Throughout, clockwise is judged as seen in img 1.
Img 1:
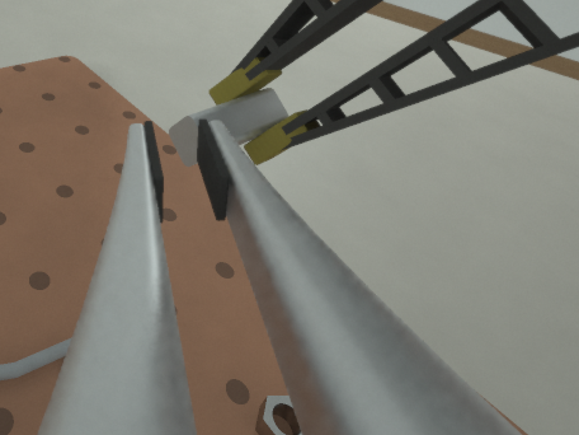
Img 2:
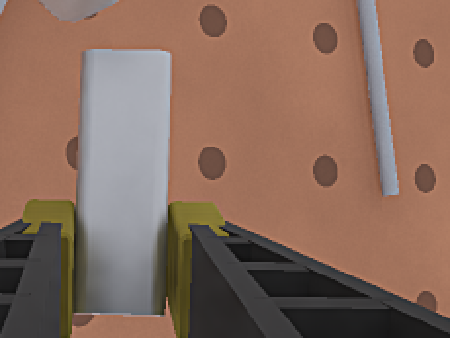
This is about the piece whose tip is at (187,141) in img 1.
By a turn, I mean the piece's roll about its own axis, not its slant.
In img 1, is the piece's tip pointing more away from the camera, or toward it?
Toward
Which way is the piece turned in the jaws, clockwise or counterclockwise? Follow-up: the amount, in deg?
Clockwise, 4.7°
